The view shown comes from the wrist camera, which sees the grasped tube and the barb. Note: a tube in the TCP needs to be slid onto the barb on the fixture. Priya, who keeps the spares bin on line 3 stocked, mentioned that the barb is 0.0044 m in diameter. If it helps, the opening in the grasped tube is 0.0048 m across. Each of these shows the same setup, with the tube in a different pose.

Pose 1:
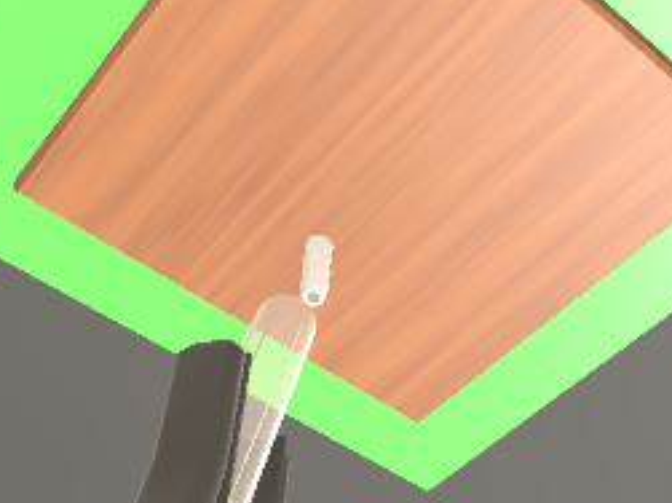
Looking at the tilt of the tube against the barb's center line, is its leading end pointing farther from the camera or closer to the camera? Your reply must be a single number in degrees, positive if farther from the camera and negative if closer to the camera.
17.7

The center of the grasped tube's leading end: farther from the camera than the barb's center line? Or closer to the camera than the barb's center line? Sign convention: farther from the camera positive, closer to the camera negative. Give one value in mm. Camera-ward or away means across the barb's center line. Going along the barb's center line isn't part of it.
1.8

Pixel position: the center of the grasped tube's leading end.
x=286, y=321

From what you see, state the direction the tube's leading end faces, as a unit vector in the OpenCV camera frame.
[0.07, -0.41, 0.91]

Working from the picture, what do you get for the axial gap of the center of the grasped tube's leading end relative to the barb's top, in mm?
4.1

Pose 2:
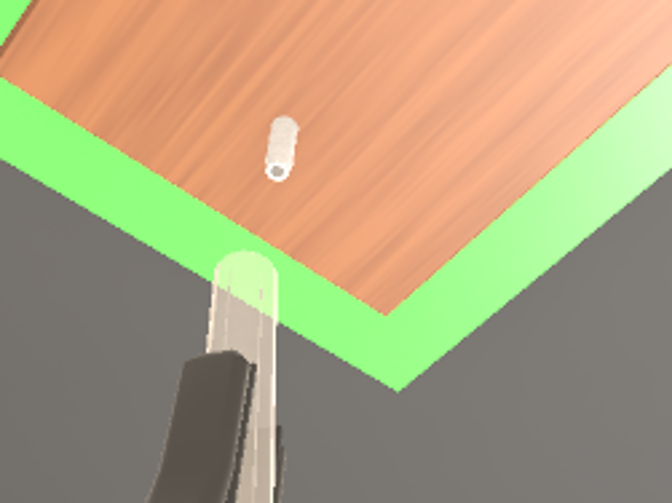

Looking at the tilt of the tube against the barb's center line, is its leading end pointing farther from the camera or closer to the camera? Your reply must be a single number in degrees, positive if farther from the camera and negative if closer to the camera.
8.3

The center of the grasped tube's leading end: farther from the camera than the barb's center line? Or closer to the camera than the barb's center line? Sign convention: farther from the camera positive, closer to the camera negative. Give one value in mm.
4.2

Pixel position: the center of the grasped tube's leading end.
x=245, y=276

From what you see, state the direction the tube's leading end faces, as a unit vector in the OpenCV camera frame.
[-0.10, -0.58, 0.81]

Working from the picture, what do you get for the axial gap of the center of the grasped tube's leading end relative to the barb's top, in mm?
21.1

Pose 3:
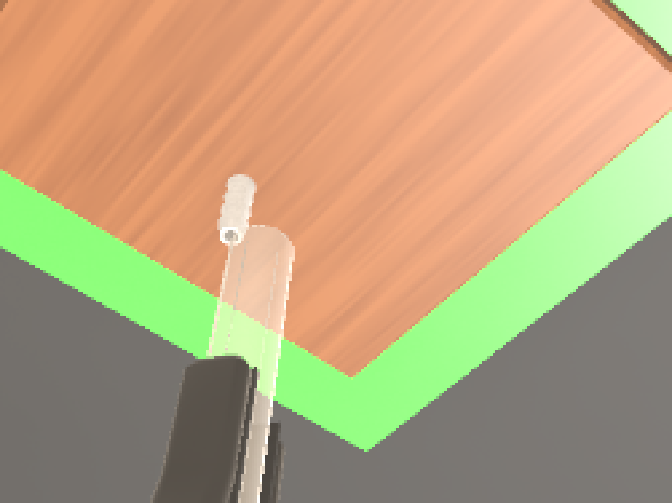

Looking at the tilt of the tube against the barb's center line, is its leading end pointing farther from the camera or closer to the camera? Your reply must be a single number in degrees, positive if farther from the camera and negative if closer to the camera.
0.0

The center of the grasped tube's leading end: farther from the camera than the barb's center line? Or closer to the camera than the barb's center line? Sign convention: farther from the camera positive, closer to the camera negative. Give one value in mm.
-2.3

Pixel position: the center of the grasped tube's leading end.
x=261, y=248

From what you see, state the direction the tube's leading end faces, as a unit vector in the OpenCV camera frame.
[0.00, -0.68, 0.73]

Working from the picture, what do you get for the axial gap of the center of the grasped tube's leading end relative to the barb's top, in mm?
4.2

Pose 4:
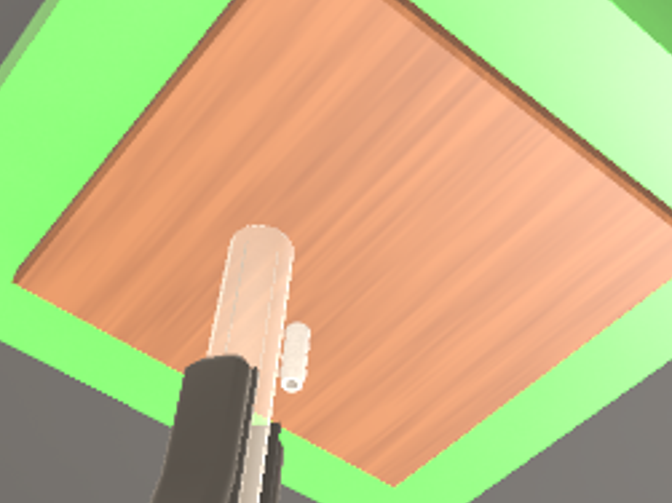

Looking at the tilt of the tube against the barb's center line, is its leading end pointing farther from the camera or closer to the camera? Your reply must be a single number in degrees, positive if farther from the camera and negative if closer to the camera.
0.0

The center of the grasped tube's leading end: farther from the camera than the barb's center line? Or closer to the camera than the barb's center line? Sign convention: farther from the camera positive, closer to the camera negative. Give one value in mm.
-29.4

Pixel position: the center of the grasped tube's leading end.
x=261, y=248

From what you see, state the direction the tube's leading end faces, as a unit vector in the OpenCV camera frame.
[0.00, -0.68, 0.73]

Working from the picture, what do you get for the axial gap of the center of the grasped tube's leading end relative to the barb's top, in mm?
2.4

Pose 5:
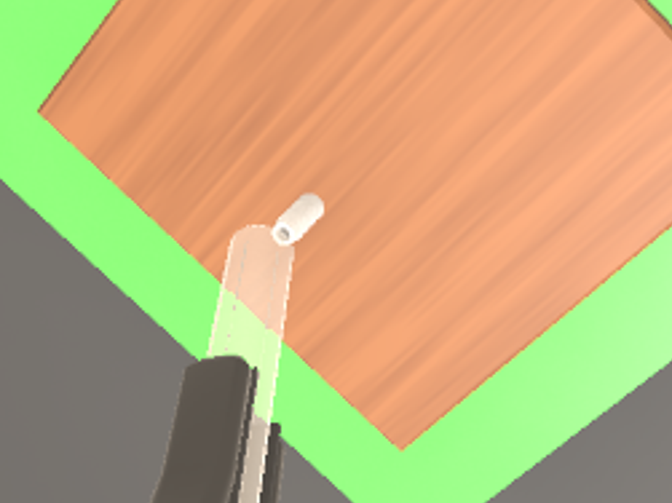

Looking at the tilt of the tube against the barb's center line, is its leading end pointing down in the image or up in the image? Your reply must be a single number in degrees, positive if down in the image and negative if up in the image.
-17.3

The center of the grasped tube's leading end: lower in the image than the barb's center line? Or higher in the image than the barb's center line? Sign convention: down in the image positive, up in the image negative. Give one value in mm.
0.2

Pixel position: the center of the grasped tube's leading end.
x=261, y=248

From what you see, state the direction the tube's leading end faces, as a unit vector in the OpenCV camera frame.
[0.00, -0.68, 0.73]

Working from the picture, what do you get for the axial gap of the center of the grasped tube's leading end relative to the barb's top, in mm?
5.6

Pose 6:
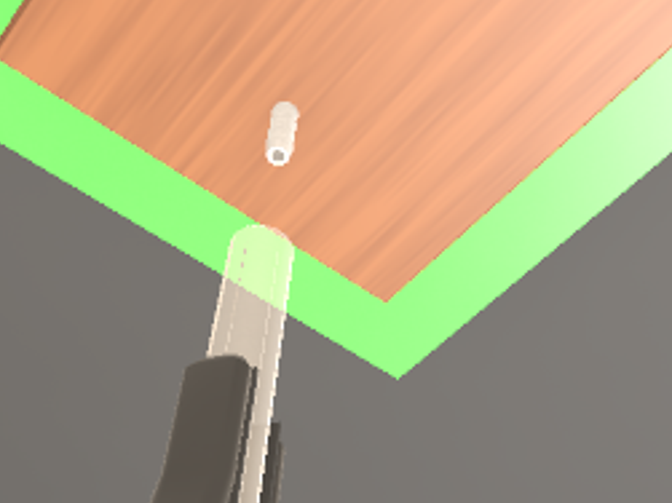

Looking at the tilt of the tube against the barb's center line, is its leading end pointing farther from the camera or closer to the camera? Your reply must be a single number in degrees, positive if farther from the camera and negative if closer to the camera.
0.0

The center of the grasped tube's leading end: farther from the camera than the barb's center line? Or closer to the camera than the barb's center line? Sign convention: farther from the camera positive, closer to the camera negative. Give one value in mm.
0.0

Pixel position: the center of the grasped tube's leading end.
x=261, y=248

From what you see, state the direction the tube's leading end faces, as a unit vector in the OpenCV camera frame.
[0.00, -0.68, 0.73]

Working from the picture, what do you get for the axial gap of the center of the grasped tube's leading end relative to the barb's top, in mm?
23.2

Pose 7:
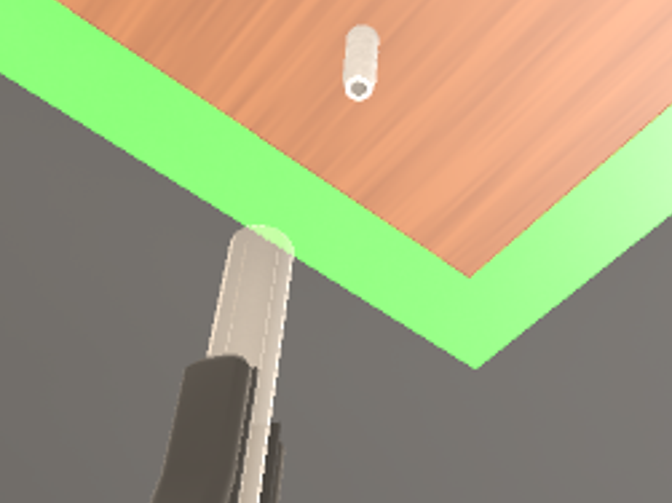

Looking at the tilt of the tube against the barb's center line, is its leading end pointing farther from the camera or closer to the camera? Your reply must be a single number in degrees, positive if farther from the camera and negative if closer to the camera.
0.0

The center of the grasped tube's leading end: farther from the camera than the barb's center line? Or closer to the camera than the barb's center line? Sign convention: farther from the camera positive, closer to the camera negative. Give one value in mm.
28.1

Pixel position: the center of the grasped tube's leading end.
x=261, y=248

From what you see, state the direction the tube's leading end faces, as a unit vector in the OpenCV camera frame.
[0.00, -0.68, 0.73]

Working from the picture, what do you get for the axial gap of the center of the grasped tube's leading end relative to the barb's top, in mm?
0.3
